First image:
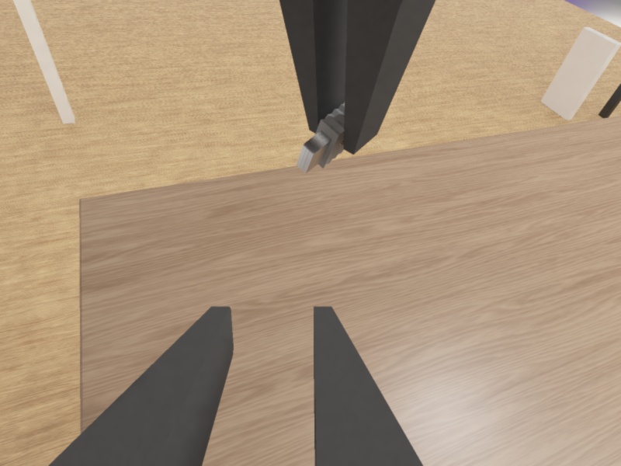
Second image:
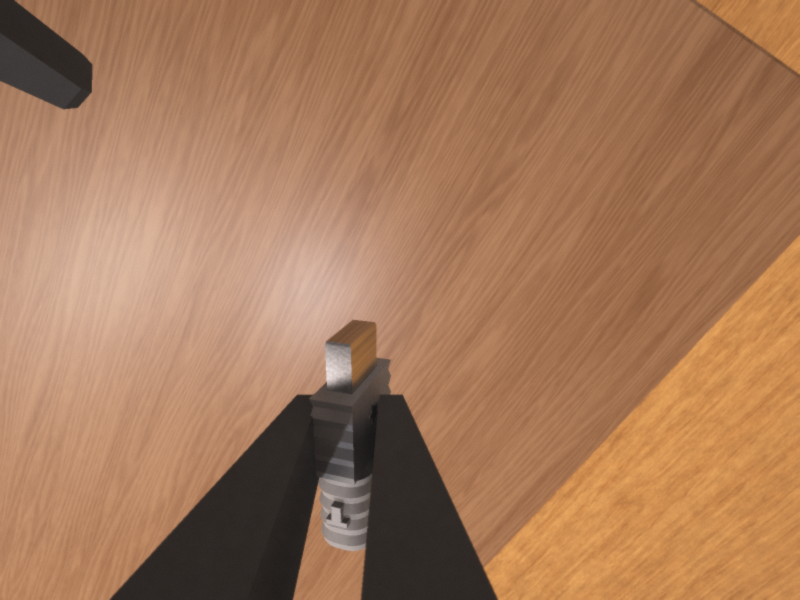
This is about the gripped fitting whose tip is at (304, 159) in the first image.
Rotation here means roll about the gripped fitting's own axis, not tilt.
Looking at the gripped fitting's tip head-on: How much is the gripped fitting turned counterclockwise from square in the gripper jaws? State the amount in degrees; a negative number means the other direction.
-18
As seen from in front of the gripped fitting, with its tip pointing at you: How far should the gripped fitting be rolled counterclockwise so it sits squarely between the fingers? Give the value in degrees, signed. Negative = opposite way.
18
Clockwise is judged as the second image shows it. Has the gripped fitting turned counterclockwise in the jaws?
No
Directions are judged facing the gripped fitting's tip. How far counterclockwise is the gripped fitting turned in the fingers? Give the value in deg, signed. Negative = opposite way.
-18
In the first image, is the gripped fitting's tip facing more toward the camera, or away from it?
Toward
